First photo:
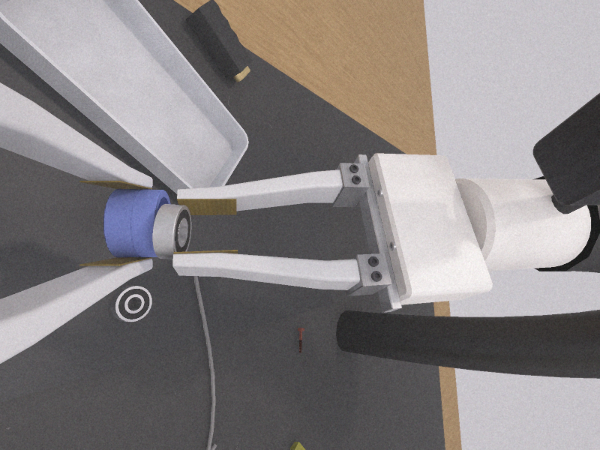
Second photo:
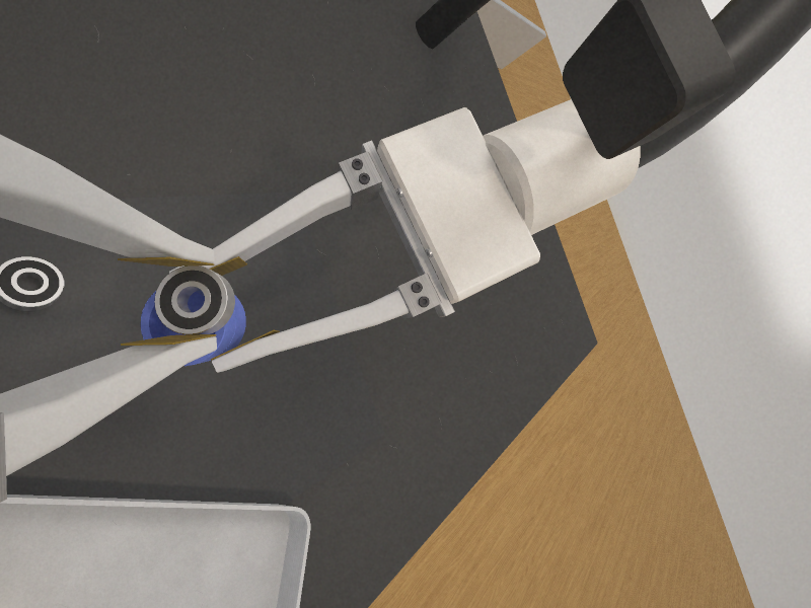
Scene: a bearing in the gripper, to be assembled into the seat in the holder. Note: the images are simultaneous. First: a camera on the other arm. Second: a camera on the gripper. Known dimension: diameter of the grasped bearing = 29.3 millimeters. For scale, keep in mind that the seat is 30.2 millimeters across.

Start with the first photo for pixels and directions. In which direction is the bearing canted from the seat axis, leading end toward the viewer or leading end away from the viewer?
away

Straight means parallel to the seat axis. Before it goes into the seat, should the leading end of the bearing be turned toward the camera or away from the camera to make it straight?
toward

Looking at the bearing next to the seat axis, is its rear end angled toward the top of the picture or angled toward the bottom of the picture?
down

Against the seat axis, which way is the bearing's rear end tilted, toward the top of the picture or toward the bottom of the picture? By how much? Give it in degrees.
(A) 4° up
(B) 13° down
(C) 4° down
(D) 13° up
C

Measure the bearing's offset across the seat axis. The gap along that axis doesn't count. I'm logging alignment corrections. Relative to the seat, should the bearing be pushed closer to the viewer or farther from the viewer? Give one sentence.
It should be pushed farther from the viewer.

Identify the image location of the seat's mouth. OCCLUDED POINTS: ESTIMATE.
(164, 223)

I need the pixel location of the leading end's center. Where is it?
(164, 231)

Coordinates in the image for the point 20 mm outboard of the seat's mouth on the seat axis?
(200, 223)

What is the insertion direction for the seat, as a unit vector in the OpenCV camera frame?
[-0.98, -0.01, -0.18]

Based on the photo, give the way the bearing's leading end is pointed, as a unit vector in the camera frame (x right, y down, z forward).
[-0.99, -0.08, -0.06]

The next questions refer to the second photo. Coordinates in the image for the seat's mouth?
(182, 323)

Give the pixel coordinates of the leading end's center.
(200, 302)

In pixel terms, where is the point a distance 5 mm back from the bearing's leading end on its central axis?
(195, 301)

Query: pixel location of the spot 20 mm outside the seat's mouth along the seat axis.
(155, 324)

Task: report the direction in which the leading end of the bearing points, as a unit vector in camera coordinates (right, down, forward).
[-0.08, 0.14, 0.99]

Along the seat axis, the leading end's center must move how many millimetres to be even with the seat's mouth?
3 mm

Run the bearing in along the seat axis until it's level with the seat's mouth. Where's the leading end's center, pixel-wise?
(204, 302)

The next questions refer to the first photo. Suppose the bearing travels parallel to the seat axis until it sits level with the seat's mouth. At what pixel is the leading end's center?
(158, 231)
